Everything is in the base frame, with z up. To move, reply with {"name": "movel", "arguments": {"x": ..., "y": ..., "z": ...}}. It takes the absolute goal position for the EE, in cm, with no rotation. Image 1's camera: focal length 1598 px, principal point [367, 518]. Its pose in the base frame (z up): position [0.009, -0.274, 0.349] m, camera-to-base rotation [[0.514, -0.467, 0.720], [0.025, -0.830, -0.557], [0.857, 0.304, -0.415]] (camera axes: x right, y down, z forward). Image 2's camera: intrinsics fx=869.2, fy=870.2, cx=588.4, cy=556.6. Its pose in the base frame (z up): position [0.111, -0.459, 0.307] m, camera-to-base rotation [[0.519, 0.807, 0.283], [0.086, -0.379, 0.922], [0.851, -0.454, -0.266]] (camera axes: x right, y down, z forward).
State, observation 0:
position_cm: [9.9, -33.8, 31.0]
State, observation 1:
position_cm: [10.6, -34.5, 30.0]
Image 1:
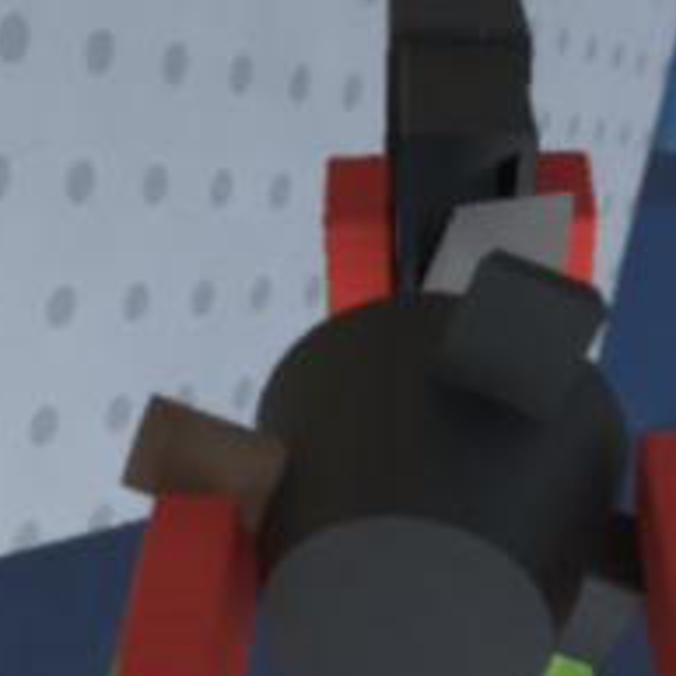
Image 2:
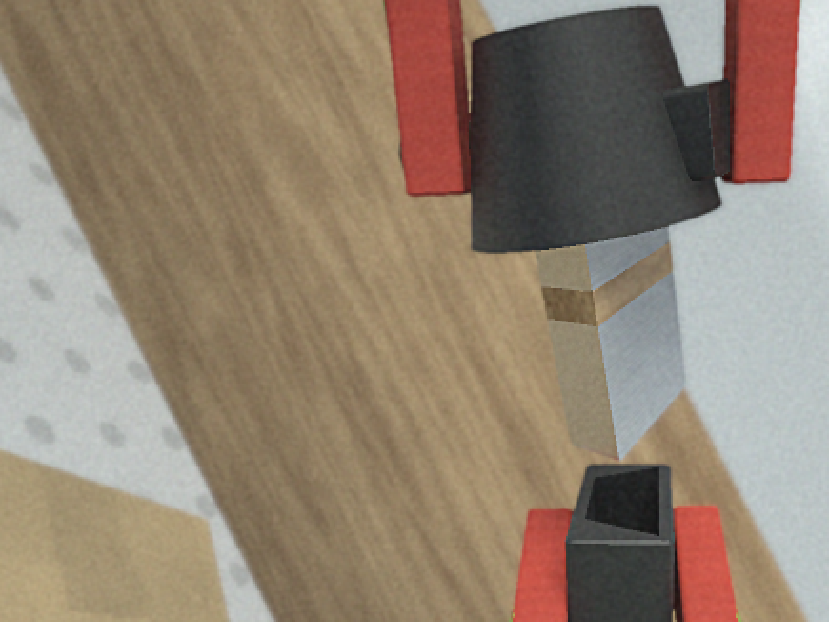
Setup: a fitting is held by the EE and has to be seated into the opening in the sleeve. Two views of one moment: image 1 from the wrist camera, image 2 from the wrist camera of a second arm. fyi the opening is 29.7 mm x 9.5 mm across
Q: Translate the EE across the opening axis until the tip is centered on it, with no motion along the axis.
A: {"name": "movel", "arguments": {"x": 10.6, "y": -34.9, "z": 30.0}}
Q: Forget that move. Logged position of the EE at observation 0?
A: [9.9, -33.8, 31.0]
